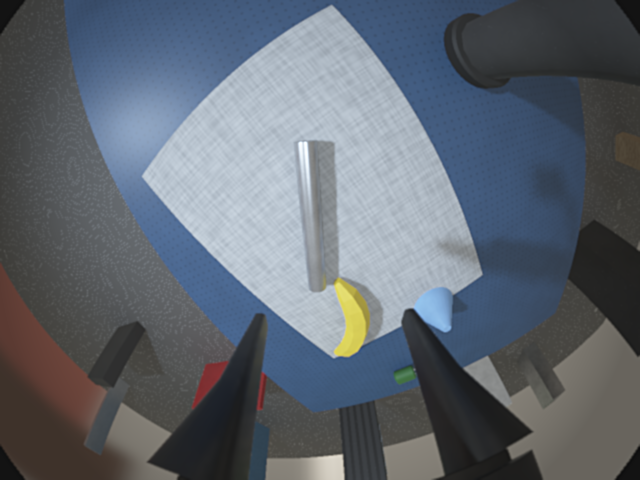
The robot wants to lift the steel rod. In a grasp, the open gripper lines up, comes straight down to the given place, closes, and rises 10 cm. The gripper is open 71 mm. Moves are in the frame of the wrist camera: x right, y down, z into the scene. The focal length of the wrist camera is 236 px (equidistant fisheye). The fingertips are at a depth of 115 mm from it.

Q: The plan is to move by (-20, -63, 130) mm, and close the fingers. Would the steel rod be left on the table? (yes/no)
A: no

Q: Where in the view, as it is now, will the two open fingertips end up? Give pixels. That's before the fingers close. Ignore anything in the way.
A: (274, 219) and (342, 218)

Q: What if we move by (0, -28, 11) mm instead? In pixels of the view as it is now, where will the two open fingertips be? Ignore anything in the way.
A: (269, 264) and (398, 261)

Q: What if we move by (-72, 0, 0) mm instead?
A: (155, 308) and (264, 317)

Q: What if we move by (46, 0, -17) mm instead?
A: (363, 333) and (489, 315)

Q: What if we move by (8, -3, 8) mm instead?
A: (284, 311) and (410, 306)
